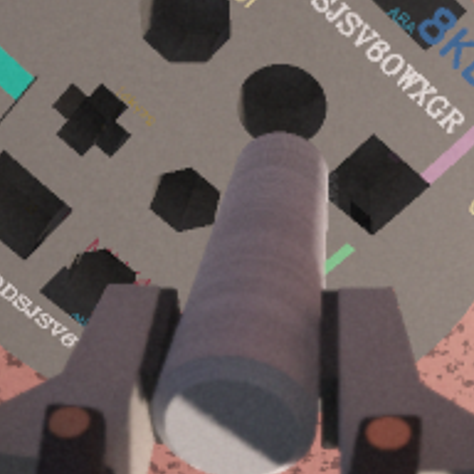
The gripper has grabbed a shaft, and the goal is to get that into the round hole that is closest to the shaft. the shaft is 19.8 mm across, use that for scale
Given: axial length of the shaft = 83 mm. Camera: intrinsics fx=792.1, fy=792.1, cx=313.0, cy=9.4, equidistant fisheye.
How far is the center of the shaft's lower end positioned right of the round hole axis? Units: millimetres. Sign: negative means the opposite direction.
+2

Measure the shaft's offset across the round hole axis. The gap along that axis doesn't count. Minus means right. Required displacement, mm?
2 mm

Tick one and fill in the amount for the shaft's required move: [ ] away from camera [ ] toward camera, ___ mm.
Away from camera, 1 mm

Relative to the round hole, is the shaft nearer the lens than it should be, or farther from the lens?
Nearer

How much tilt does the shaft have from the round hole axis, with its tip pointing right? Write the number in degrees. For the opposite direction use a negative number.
+1

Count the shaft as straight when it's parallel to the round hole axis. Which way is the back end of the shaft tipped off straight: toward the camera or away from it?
The back end is tipped toward the camera.

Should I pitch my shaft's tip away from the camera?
No.

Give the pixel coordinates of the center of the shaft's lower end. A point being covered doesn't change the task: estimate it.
(281, 173)

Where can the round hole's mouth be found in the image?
(281, 106)

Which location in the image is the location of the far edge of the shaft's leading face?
(276, 206)

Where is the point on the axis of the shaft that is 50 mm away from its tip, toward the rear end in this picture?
(258, 293)

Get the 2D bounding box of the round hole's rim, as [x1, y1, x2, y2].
[236, 64, 326, 147]

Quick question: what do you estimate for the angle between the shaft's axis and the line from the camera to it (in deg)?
22°

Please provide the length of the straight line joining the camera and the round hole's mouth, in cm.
20.5 cm

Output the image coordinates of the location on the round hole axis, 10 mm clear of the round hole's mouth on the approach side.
(279, 121)

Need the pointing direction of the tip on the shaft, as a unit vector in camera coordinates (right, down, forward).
[0.03, -0.17, 0.98]

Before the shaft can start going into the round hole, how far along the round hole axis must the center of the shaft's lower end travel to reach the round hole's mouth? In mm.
40 mm

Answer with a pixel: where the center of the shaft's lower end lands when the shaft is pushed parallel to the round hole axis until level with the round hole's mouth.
(290, 103)

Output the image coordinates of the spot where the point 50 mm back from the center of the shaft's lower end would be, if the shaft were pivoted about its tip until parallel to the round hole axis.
(263, 316)

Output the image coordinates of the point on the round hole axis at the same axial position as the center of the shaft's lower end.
(270, 177)
